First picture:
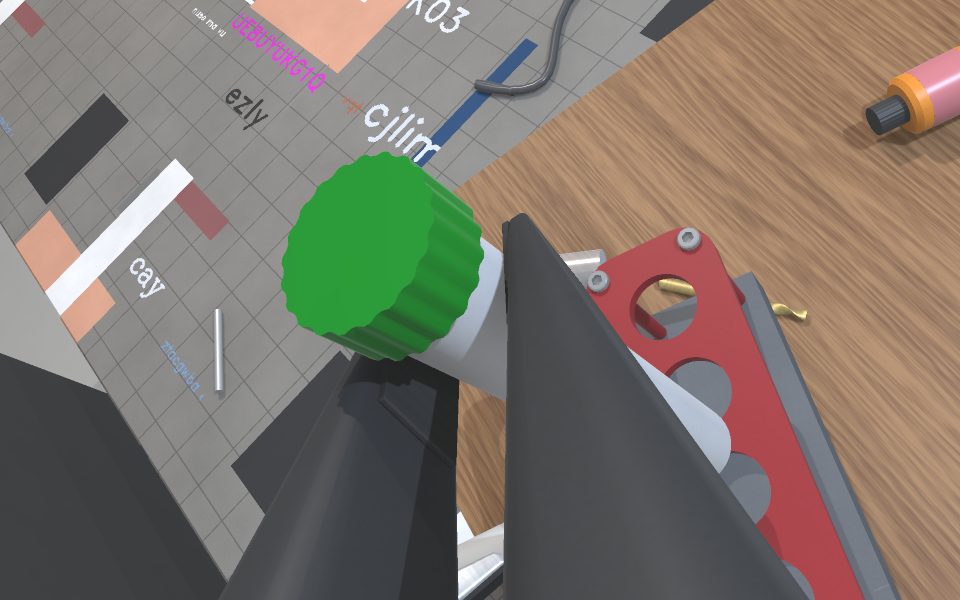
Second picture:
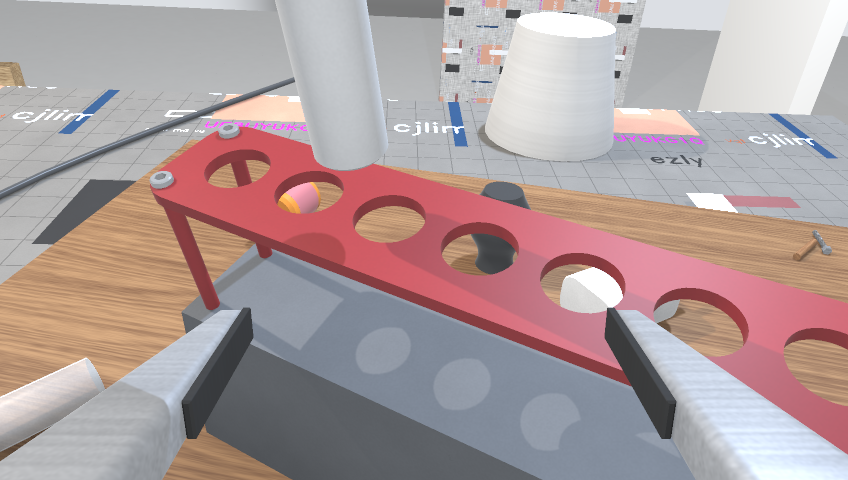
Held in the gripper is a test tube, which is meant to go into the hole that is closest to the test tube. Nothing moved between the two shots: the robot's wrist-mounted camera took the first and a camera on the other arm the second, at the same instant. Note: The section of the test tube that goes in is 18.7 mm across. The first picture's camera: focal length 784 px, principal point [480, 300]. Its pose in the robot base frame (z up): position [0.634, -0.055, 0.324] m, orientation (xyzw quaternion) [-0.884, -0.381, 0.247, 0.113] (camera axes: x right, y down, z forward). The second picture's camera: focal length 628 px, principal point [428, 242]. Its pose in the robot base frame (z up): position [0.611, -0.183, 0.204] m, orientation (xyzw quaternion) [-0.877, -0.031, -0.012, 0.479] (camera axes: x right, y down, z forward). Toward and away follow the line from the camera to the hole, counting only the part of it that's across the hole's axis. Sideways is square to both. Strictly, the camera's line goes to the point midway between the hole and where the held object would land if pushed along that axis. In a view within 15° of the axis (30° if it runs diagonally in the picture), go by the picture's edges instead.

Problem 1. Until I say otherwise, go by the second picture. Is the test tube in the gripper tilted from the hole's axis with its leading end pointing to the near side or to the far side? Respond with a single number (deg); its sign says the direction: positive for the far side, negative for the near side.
-1
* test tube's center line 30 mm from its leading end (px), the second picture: [328, 36]
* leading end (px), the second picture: [351, 151]
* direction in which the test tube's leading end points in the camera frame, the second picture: [0.09, 0.74, 0.67]
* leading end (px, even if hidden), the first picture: [692, 445]
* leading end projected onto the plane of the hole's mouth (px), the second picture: [360, 210]
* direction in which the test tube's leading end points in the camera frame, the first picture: [0.54, 0.34, 0.77]
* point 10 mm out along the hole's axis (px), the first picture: [718, 485]
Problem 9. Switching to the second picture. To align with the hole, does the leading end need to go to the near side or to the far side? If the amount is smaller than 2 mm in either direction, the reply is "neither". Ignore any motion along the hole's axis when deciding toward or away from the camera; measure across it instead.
near side
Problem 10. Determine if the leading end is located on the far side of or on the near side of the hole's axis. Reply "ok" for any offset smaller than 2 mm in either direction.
far side
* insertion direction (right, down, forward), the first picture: [0.52, 0.31, 0.80]
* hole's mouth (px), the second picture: [389, 217]
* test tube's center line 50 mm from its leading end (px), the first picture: [602, 391]
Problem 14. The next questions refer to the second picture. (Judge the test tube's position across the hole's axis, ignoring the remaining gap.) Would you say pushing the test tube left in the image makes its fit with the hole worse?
Yes
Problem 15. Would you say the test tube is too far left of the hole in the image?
Yes
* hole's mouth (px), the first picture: [729, 490]
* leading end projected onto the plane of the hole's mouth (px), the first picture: [715, 458]
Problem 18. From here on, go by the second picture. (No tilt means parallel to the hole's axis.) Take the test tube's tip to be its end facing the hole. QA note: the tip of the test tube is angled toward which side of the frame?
Right
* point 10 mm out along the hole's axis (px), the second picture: [385, 187]
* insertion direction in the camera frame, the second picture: [0.04, 0.74, 0.67]
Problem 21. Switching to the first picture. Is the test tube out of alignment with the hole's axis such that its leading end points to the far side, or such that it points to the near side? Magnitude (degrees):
near side, 2 degrees
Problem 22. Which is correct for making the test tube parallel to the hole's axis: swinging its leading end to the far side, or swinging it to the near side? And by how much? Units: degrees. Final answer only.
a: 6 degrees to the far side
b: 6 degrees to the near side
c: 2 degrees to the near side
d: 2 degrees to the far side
d
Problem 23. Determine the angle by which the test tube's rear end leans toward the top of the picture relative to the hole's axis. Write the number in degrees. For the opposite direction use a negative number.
+1
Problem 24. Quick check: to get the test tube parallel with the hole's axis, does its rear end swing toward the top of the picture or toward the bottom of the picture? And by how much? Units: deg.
down, 1 degree
